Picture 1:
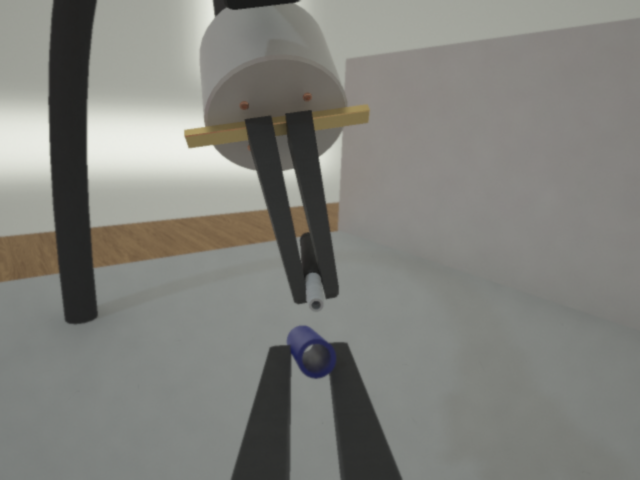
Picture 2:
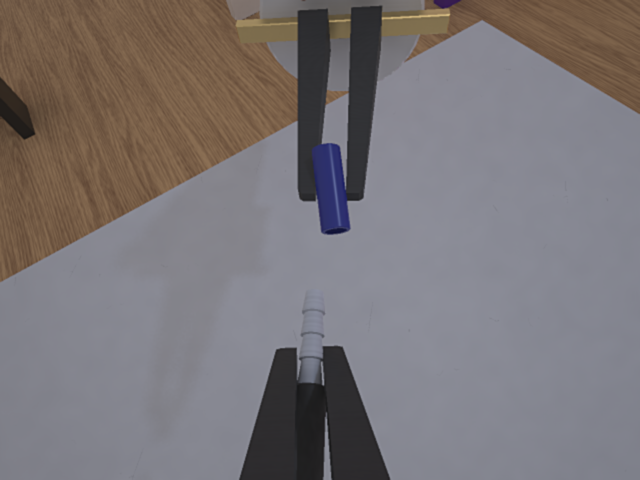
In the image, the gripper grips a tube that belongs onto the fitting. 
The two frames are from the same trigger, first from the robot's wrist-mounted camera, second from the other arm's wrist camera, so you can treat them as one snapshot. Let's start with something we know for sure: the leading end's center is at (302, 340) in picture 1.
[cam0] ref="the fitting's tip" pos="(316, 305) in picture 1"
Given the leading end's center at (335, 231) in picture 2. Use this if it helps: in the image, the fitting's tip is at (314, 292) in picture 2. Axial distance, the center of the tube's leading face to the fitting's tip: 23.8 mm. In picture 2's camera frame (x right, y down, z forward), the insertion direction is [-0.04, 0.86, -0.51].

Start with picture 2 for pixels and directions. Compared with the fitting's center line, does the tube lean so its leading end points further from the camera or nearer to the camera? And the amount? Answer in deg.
Further, 17.4 deg
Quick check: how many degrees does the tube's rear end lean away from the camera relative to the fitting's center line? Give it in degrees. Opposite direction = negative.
-17.4
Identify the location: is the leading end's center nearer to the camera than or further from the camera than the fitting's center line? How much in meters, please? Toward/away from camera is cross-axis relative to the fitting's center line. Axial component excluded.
Further, 0.002 m
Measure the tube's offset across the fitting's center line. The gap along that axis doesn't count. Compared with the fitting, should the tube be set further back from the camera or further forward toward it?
Further forward
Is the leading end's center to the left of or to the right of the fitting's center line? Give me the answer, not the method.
Right
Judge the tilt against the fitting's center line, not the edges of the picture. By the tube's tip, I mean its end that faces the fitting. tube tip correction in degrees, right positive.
-8.7
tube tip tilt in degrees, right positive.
8.7
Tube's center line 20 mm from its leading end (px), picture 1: (311, 351)
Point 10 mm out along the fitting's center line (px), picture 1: (317, 316)
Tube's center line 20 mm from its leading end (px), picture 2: (329, 176)
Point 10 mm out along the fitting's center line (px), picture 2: (316, 264)
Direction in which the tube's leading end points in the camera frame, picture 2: [0.11, 0.97, -0.23]
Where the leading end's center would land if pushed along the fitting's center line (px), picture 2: (334, 295)
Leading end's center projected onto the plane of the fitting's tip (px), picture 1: (300, 311)
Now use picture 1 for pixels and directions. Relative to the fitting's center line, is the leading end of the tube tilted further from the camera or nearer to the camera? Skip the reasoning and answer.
Further
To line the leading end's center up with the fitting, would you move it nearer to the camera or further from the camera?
Nearer
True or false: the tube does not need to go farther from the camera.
True
